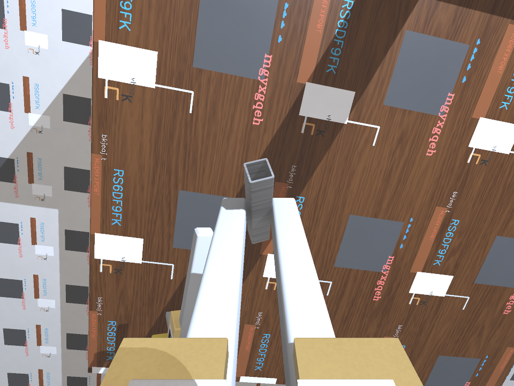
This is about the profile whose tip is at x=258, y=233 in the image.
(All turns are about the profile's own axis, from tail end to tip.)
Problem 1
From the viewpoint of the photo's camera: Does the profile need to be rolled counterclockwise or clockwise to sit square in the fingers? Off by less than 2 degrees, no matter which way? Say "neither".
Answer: Clockwise
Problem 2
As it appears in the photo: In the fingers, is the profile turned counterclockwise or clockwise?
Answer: Counterclockwise
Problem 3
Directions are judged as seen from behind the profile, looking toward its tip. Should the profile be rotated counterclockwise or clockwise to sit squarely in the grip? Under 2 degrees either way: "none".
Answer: Clockwise
